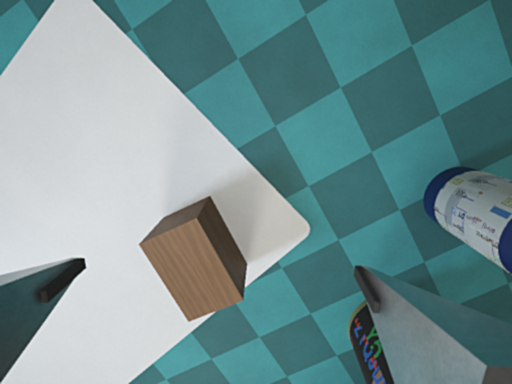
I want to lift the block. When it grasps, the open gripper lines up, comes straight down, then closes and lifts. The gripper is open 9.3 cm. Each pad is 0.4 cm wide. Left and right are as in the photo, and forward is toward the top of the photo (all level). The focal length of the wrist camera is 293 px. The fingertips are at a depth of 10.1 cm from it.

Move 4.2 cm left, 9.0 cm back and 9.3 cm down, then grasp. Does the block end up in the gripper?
No.

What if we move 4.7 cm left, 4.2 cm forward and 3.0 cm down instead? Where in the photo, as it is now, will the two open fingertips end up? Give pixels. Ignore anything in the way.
(0, 131) and (225, 135)

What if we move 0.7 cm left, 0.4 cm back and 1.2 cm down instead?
(87, 255) and (325, 261)

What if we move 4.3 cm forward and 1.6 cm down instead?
(93, 133) and (351, 138)

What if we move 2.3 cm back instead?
(96, 316) and (347, 325)

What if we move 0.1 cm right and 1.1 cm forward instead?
(85, 235) and (361, 242)

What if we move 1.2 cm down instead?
(104, 246) and (344, 252)
